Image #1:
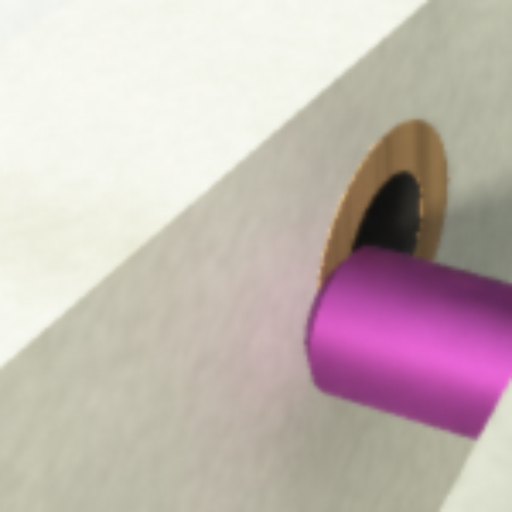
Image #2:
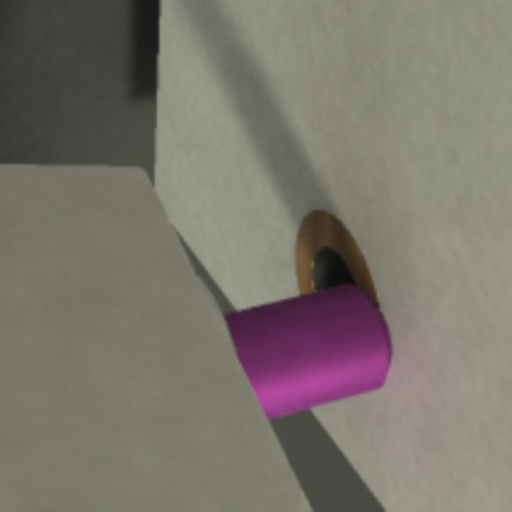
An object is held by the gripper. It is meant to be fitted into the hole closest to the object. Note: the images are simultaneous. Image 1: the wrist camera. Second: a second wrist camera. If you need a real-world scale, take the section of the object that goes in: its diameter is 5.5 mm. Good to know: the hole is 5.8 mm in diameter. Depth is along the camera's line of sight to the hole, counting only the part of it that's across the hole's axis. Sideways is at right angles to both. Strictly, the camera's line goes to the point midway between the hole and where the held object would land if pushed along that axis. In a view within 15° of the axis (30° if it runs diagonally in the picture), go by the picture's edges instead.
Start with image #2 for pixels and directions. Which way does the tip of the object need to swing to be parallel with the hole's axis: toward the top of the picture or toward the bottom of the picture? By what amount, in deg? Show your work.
Tip at (373, 333)
10 mm back along its center line: (217, 373)
If it were straight, that would be at (217, 373)
The difference has a component of 0.0 px toward the bottom of the picture
At about 20.84 px/mm, that's 0.0 / 20.84 = 0.0 mm
Its rear end leans asin(0.0 / 10) = 0° that way
Answer: 0 degrees
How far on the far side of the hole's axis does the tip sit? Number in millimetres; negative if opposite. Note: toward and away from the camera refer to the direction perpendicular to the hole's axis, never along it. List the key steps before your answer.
Image #2: tip at (373, 333), hole at (337, 297)
Image #1: tip at (332, 313), hole at (385, 242)
Let g be the gap along the axis, d the offset away from image #2's camera, and s the offset downward in image #2
s ≈ 2.2 mm
In image #2 it looks -1.4 mm out along the axis: 0.89 g + 0.46 d - 0.01 s = -1.4
In image #1 it looks 2.9 mm across the axis (down is positive): -0.98 d - 0.18 s = 2.9
Solving: g = 0.2 mm, d = -3.4 mm
Answer: -3.4
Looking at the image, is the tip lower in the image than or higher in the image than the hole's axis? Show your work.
Tip at (373, 333), hole at (337, 297)
Gap along the axis ≈ 0.1 mm
Pushed straight in, it lands at (375, 332)
Its miss has a component of 43.1 px toward the bottom of the picture
Scale that way ≈ 19.24 px/mm
Offset = 43.1 / 19.24 = 2.2 mm
Answer: Lower
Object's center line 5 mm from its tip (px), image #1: (439, 344)
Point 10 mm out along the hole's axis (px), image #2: (188, 334)
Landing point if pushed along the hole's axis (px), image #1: (329, 312)
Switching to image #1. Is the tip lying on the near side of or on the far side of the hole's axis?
Near side
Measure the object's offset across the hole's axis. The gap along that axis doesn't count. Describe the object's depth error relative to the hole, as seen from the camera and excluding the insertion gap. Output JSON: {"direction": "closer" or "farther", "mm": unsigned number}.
{"direction": "closer", "mm": 2.8}
